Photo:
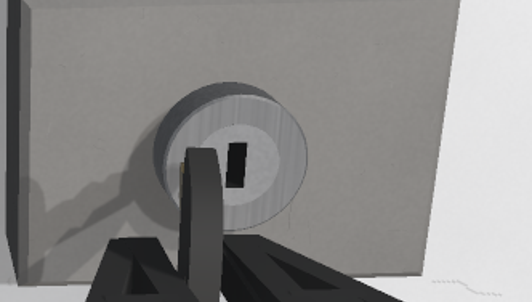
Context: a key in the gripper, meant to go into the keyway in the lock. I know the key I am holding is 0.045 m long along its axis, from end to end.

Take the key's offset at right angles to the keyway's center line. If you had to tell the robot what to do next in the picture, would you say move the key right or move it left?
I'd say move it right.
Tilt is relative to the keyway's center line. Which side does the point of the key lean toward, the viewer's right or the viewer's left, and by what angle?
The viewer's right, 12°
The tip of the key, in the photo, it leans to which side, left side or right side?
right
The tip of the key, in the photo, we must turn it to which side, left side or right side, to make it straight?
left
